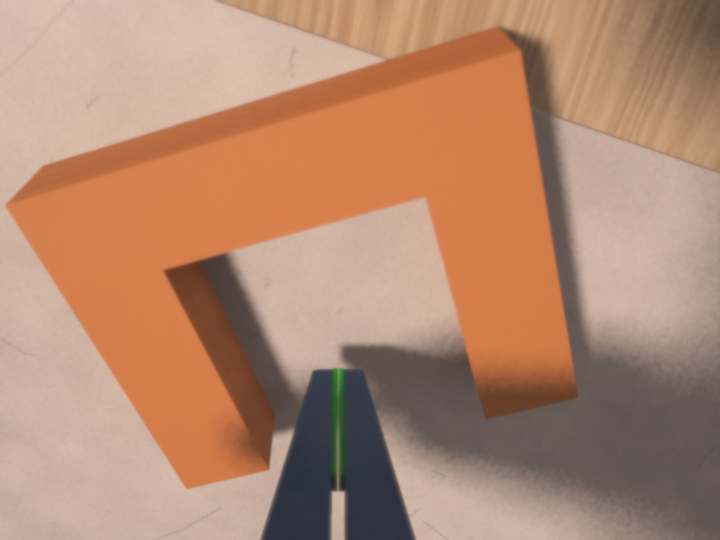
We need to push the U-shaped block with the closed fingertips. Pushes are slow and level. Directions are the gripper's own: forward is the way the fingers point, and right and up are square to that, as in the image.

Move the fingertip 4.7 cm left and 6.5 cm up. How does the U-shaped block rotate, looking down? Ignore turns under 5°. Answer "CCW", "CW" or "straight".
CW
